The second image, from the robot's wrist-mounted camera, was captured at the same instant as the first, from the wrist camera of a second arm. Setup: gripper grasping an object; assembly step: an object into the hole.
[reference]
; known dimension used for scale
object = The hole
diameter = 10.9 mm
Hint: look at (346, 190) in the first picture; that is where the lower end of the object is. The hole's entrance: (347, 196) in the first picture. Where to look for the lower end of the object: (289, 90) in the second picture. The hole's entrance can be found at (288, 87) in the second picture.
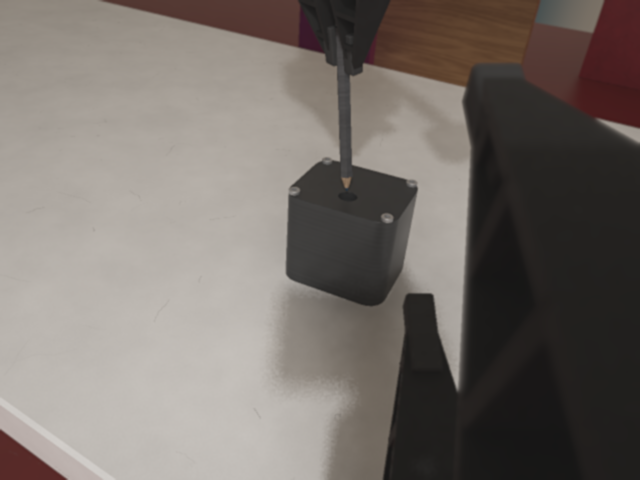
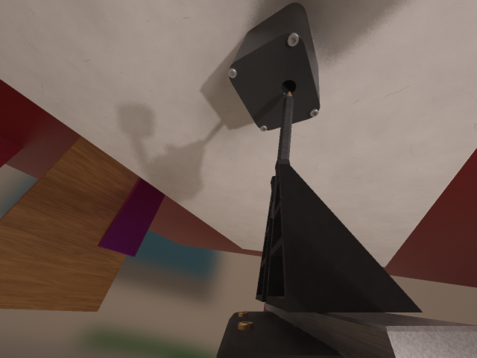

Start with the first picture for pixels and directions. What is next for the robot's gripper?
Tilt the object's back end 7 degrees right and 6 degrees toward the camera, pivoting on its leading end. Then guide it straight in.
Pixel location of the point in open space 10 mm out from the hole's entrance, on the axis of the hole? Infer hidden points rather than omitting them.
(349, 180)
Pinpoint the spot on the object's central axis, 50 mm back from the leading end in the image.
(344, 102)
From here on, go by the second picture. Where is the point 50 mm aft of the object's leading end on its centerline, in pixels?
(284, 146)
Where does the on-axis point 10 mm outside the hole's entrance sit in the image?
(287, 95)
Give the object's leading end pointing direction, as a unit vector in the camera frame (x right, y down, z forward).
[0.18, -0.90, 0.39]
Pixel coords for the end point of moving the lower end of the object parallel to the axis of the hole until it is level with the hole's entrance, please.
(289, 88)
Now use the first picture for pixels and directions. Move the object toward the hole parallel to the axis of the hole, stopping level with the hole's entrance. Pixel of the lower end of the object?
(346, 196)
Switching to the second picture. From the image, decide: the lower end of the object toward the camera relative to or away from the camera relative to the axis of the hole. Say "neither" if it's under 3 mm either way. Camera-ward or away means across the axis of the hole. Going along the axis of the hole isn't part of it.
neither
